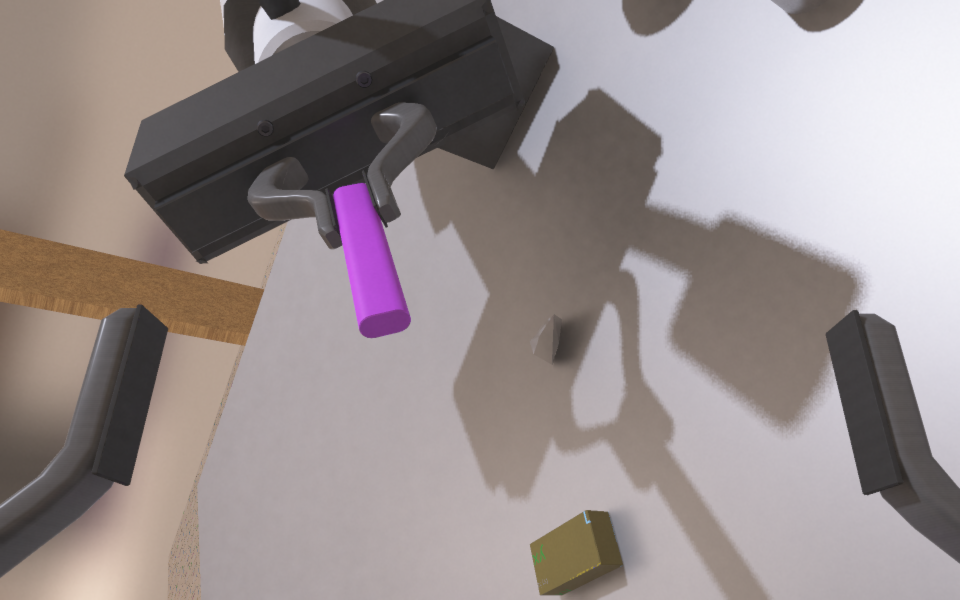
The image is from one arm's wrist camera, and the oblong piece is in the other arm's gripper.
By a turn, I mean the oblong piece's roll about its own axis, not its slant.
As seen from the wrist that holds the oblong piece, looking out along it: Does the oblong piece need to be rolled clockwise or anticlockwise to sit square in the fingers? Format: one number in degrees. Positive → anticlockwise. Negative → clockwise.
-16
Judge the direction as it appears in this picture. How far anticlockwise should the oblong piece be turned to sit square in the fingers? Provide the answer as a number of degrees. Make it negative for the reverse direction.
16
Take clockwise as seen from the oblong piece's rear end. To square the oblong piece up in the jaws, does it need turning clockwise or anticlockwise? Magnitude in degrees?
16 degrees clockwise
